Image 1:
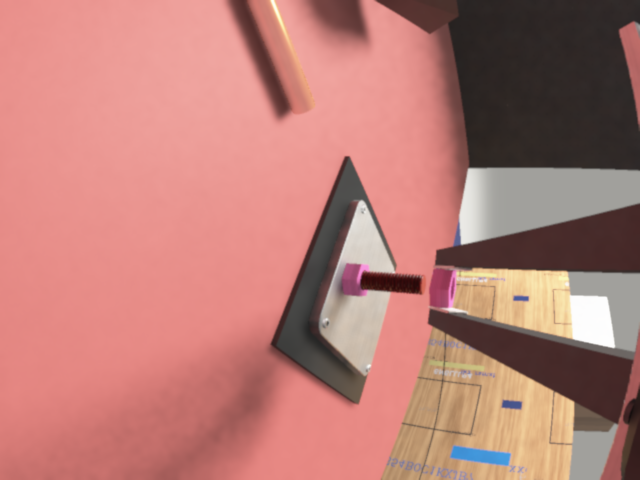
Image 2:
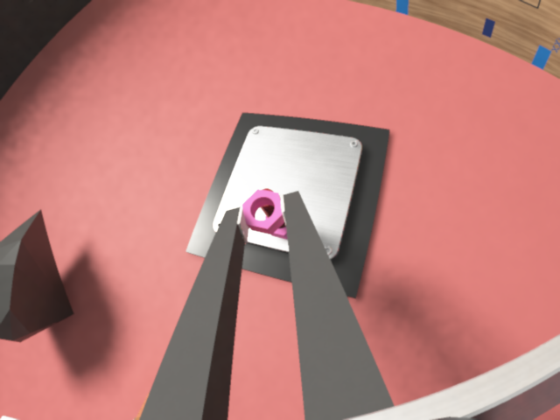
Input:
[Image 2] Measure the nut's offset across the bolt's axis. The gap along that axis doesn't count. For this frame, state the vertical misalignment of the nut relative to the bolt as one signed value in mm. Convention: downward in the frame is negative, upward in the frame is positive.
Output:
-13 mm
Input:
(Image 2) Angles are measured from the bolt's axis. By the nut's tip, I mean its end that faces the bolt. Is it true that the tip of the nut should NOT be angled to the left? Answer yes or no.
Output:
yes
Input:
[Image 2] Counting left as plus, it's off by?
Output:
-3 mm
